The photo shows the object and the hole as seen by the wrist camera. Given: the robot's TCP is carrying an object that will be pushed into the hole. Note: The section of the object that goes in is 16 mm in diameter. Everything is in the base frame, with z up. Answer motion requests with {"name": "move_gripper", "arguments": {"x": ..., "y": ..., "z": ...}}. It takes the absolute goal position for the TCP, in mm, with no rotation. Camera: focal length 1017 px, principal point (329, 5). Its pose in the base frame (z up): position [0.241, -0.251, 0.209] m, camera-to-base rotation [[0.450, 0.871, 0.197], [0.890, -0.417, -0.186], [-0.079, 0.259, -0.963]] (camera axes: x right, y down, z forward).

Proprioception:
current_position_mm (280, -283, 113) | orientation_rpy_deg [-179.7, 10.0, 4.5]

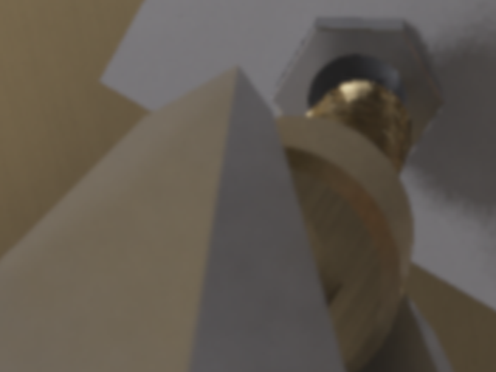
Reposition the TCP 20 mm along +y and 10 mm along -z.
{"name": "move_gripper", "arguments": {"x": 280, "y": -263, "z": 103}}

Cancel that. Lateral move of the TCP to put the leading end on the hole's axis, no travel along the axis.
{"name": "move_gripper", "arguments": {"x": 279, "y": -284, "z": 113}}

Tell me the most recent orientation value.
[-179.7, 10.0, 4.5]
